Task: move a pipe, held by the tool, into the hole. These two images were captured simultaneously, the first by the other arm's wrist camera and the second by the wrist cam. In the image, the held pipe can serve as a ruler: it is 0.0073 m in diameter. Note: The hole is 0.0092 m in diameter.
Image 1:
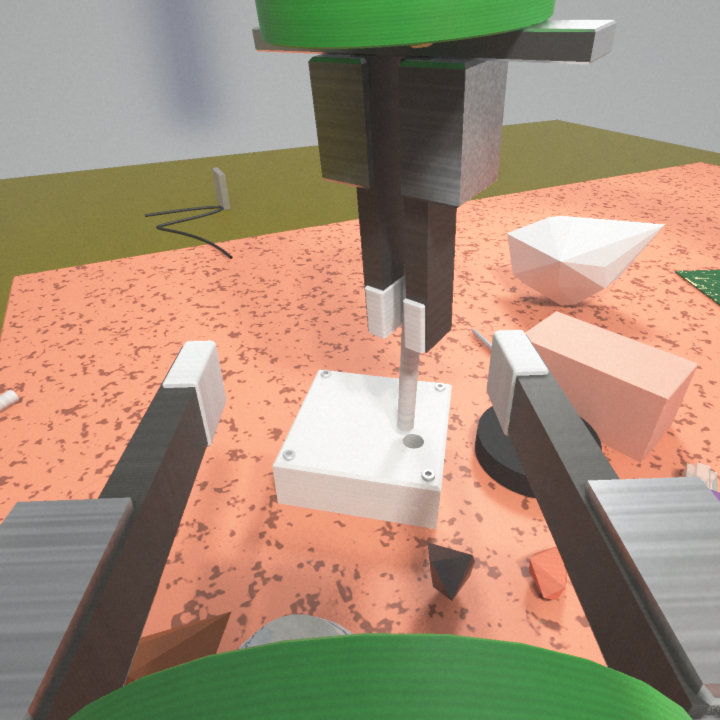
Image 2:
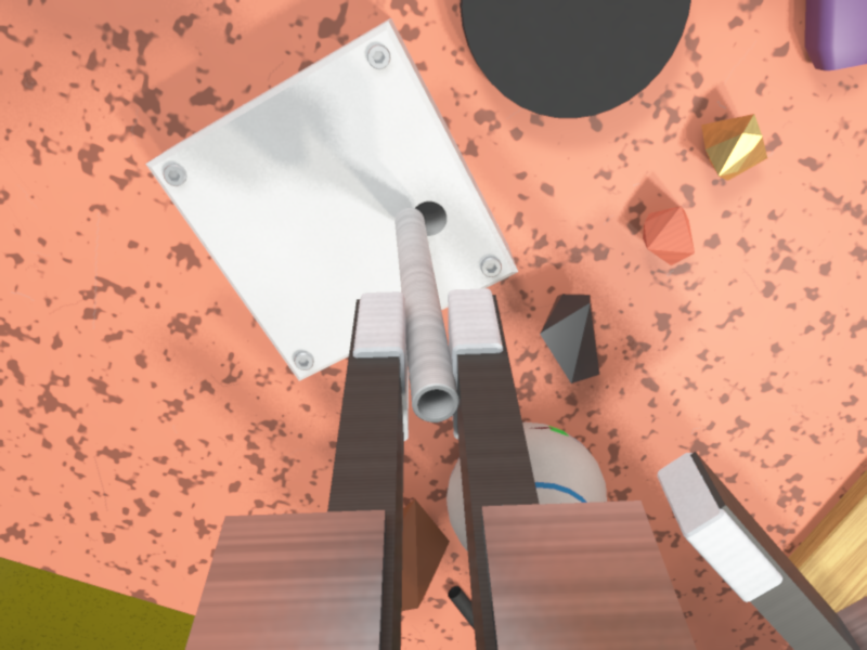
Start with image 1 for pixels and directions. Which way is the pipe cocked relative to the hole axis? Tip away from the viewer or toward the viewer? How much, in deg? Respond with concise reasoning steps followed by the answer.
If it were straight, the pipe would be seen about 49° from end-on
It's seen about 43° from end-on
Its tail end leans 49 - 43 = 6° toward the viewer, so its tip points away from the viewer
Answer: away, 6 deg

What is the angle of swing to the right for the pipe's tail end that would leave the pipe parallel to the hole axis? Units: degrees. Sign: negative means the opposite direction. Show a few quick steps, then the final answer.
Tip at x=405, y=425
30 mm back along its center line: x=408, y=372
If it were straight, that would be at x=408, y=367
The difference has a component of 0.5 px to the right
At about 2.57 px/mm, that's 0.5 / 2.57 = 0.2 mm
Its tail end leans asin(0.2 / 30) = 0° that way
Answer: 0

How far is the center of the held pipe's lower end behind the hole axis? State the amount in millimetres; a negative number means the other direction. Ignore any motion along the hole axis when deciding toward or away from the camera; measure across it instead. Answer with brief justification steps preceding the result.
Image 1: tip at x=405, y=425, hole at x=413, y=441
Image 2: tip at x=409, y=222, hole at x=429, y=218
Let g be the gap along the axis, d the offset away from image 1's camera, and s the offset to the right in image 1
s ≈ -3.7 mm
In image 1 it looks 6.4 mm out along the axis: 0.73 g + 0.68 d + 0.01 s = 6.4
In image 2 it looks 0.5 mm out along the axis: 0.28 g - 0.83 d - 0.48 s = 0.5
Solving: g = 5.6 mm, d = 3.4 mm
Answer: +3.4

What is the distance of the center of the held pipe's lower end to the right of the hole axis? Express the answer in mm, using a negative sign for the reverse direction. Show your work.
Tip at x=405, y=425, hole at x=413, y=441
Gap along the axis ≈ 5.6 mm
Pushed straight in, it lands at x=405, y=435
Its miss has a component of 8.6 px to the left
Scale that way ≈ 2.34 px/mm
Offset = 8.6 / 2.34 = 3.7 mm
Answer: -3.7

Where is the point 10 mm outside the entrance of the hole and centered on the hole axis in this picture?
x=414, y=423

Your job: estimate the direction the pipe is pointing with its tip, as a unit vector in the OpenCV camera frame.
[0.01, 0.77, 0.64]

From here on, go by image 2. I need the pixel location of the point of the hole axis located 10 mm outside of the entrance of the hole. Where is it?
x=429, y=230

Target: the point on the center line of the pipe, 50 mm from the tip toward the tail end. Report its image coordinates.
x=423, y=320

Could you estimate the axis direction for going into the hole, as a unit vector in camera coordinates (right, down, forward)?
[-0.02, -0.42, 0.91]

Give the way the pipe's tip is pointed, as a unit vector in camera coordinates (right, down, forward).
[-0.08, -0.49, 0.87]

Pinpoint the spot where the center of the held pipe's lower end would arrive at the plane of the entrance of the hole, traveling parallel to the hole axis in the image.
x=409, y=215
